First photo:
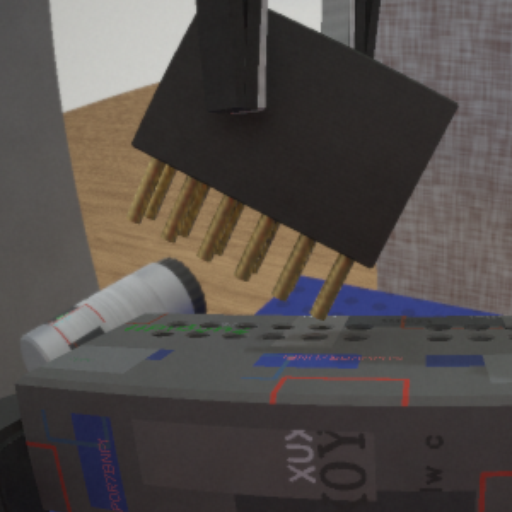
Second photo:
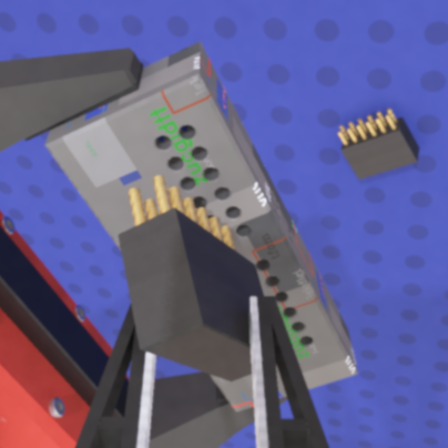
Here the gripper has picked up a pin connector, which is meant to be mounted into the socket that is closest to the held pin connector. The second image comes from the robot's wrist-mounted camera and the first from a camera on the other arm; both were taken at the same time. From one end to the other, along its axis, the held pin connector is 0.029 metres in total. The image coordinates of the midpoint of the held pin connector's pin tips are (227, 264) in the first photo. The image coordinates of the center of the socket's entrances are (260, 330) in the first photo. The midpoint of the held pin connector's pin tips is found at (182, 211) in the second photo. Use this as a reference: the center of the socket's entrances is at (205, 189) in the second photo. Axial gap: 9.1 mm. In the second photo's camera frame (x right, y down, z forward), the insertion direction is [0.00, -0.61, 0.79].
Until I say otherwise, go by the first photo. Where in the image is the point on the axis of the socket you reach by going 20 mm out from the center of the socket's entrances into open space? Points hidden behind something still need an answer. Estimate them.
(254, 173)
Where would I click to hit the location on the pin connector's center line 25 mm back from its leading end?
(320, 78)
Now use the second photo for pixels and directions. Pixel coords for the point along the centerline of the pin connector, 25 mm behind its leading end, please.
(213, 334)
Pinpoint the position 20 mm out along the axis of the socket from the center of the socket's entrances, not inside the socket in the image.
(204, 252)
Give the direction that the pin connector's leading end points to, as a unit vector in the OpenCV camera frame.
[-0.22, -0.86, 0.45]
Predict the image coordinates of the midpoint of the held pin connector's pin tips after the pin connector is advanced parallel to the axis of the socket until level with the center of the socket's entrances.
(184, 184)
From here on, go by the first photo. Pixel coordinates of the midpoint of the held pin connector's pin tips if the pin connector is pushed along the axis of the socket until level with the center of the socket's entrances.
(232, 336)
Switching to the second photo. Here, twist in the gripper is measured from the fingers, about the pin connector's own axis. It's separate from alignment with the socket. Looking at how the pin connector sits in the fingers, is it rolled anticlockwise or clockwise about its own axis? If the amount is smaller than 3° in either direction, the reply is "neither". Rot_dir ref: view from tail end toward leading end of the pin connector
Anticlockwise
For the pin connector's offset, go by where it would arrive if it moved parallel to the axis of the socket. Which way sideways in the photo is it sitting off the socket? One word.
left
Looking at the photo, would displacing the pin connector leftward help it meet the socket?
No
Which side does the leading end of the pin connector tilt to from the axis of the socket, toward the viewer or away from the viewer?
Toward
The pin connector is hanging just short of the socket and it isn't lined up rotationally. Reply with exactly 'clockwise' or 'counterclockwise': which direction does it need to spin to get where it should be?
clockwise
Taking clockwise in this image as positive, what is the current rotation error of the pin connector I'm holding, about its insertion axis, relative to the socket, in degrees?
-5.0°
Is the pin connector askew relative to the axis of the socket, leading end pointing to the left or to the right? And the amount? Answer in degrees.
Left, 13.9°
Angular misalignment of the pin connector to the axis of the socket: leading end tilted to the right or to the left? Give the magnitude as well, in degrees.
Left, 13.9°
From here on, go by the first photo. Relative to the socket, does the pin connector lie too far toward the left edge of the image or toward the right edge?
It lies too far toward the left edge.
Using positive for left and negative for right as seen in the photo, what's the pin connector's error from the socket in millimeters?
+4 mm
